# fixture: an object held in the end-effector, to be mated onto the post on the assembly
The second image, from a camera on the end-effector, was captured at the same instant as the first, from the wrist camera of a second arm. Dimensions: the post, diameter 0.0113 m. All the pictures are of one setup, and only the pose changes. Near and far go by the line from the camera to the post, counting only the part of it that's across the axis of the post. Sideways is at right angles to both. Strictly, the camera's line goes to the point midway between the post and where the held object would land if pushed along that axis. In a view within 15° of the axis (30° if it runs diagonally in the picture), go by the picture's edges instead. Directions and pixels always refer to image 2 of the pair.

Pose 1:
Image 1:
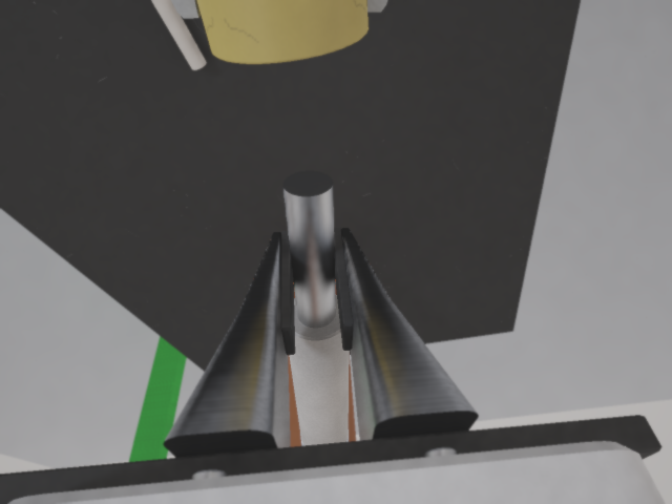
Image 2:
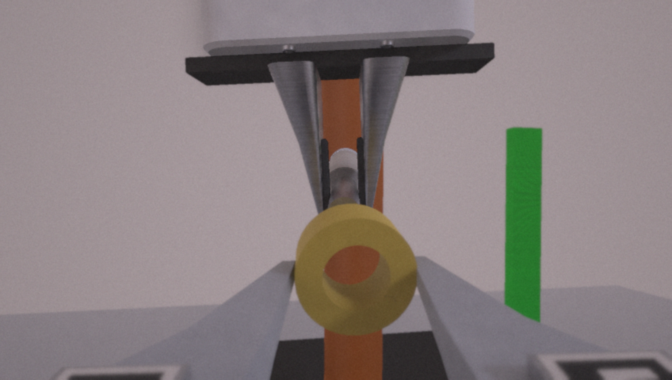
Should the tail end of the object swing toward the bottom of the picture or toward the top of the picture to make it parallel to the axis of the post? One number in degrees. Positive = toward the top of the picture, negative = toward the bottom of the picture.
0
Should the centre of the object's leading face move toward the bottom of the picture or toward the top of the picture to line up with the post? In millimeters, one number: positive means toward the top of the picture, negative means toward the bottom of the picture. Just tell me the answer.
5
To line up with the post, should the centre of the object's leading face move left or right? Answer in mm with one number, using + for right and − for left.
-2
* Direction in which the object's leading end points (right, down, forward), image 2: [-0.07, -0.19, 0.98]
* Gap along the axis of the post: 29 mm

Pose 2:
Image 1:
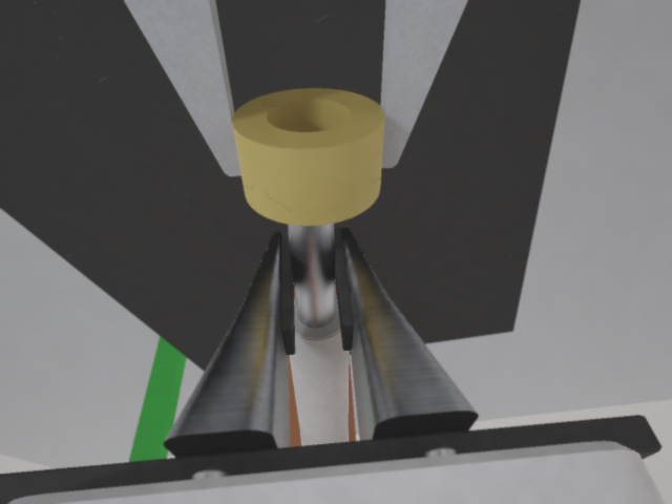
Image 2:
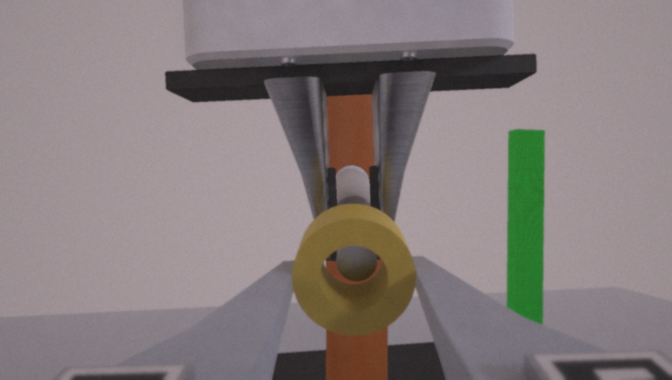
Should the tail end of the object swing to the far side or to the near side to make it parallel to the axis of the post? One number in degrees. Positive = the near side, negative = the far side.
0
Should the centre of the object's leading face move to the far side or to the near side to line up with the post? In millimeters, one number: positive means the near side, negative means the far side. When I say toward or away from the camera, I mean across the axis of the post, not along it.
-2
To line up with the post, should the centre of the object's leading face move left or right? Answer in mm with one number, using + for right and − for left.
1
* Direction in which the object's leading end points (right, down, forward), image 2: [0.02, -0.20, 0.98]
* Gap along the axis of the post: 0 mm

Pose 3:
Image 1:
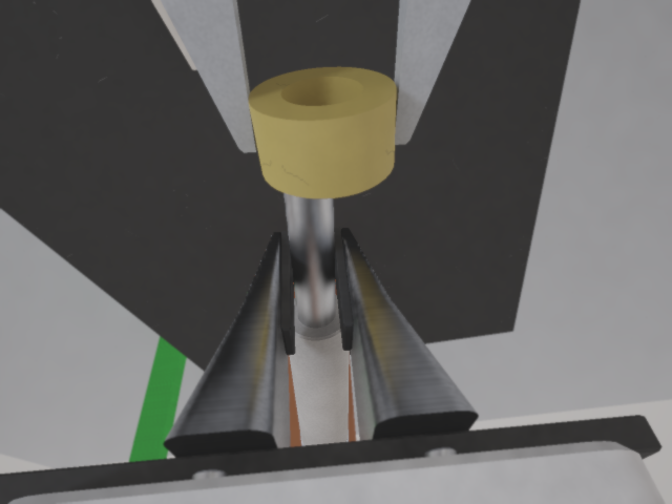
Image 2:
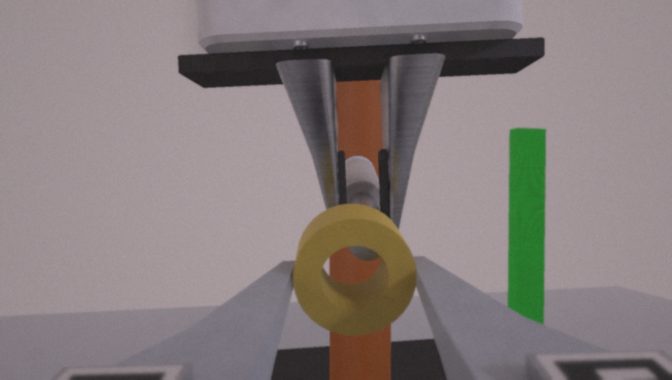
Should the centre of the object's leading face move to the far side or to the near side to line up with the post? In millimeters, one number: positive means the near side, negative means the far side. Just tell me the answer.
3
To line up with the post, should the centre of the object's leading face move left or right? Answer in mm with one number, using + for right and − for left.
5
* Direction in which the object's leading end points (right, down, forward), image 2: [-0.03, -0.20, 0.98]
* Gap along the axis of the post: 3 mm

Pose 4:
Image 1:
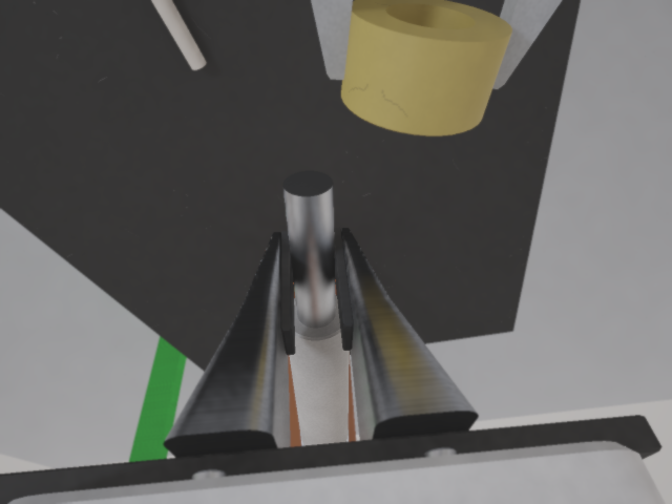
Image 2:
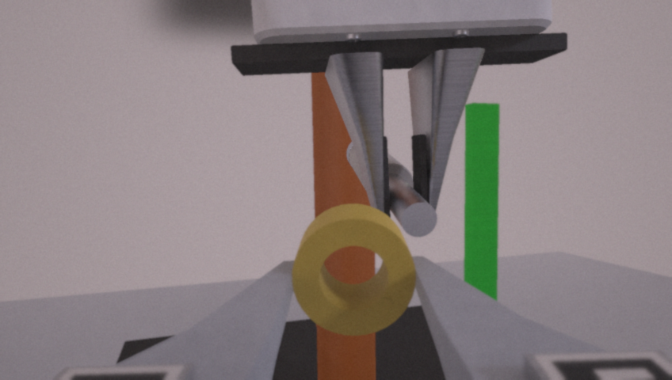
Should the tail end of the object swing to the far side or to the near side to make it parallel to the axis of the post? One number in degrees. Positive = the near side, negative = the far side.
-6
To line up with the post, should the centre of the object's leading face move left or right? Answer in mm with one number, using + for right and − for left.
22
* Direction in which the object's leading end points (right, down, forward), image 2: [0.02, -0.20, 0.98]
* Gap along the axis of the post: 16 mm
